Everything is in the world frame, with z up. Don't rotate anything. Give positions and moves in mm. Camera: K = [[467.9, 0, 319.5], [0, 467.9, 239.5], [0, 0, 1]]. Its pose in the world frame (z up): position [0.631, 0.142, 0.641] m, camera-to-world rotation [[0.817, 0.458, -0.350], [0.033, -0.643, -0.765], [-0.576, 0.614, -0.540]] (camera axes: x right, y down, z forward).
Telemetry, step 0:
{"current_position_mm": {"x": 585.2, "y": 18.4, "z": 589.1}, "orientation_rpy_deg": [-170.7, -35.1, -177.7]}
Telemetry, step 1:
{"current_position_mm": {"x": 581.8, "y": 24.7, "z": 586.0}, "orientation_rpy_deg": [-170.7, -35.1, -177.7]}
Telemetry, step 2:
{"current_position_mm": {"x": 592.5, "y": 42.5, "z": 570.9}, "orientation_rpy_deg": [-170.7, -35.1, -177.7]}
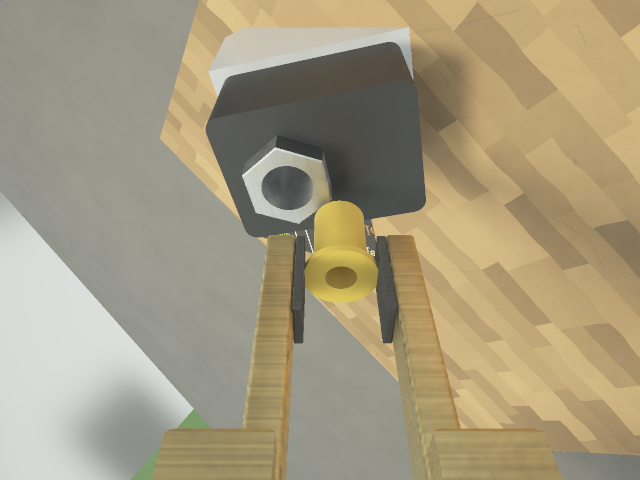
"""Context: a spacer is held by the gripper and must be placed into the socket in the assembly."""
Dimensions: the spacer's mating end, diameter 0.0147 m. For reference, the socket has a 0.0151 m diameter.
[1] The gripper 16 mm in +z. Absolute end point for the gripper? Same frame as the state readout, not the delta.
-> {"x": 592.5, "y": 42.5, "z": 586.9}
